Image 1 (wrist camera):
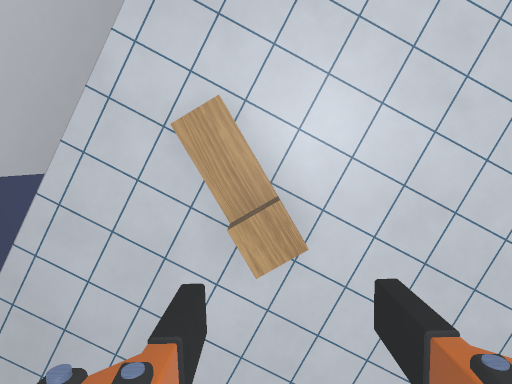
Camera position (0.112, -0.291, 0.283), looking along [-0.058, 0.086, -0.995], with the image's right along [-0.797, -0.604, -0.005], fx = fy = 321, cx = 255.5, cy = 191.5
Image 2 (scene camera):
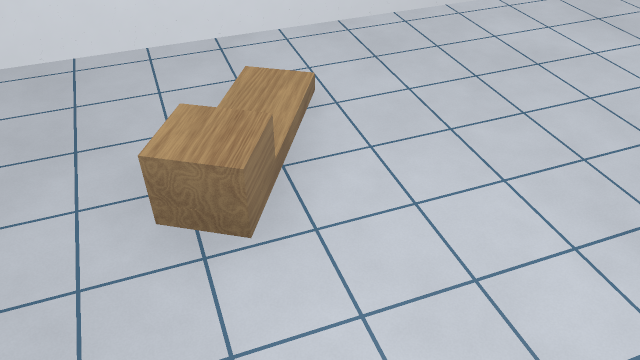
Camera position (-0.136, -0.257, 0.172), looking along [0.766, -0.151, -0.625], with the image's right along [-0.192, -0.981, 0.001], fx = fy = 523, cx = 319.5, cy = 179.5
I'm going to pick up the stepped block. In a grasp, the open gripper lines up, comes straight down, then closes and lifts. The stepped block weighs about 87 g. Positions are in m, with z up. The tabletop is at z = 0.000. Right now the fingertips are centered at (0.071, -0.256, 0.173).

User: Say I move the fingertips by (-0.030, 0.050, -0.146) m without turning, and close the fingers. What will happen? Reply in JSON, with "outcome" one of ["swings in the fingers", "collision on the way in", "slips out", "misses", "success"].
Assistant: {"outcome": "misses"}

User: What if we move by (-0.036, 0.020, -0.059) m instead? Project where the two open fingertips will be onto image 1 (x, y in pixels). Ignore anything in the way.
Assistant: (254, 323) and (362, 320)

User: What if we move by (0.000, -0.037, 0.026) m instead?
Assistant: (271, 250) and (495, 244)

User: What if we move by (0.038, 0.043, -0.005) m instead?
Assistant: (60, 332) and (218, 329)

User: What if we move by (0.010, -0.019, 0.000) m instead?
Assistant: (214, 252) and (385, 248)
